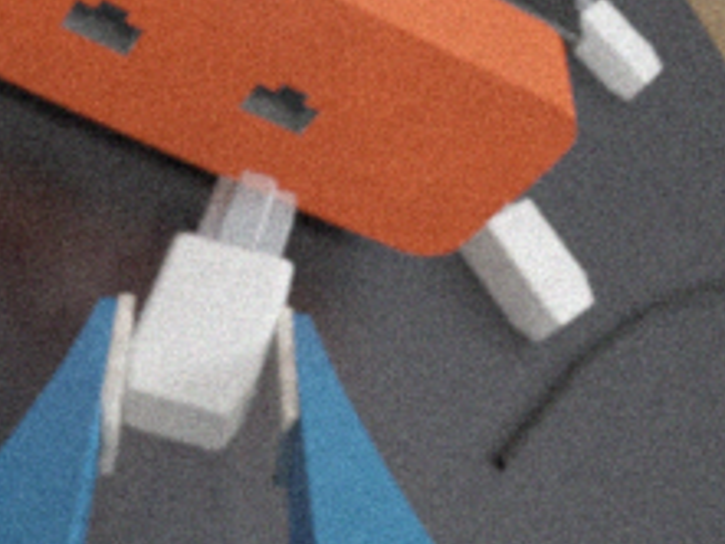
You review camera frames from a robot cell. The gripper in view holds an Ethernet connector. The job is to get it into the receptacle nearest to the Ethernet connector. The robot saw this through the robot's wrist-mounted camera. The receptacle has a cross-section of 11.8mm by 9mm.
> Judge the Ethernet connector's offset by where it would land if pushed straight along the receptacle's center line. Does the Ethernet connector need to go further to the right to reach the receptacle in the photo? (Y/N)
Y
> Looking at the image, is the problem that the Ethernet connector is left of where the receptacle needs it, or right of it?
It's left of it.
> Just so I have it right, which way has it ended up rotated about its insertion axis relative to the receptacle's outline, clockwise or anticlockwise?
Anticlockwise
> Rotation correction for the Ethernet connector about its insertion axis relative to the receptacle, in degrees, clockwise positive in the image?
+23
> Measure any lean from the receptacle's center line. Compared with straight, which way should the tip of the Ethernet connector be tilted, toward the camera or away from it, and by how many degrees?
Toward the camera, 4°
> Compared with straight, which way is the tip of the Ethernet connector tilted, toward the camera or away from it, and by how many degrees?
Away from the camera, 4°
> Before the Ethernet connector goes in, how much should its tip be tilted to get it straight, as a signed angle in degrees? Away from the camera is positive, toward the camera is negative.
-4°
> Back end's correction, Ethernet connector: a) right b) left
a
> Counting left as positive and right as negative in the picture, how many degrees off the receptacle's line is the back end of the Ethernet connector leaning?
9°
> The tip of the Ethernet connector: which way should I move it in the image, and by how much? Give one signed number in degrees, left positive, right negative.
9°
